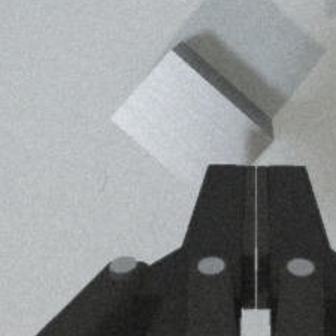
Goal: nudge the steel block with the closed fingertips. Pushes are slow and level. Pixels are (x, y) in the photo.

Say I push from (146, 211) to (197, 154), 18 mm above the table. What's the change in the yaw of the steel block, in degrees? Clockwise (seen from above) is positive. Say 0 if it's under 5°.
-37
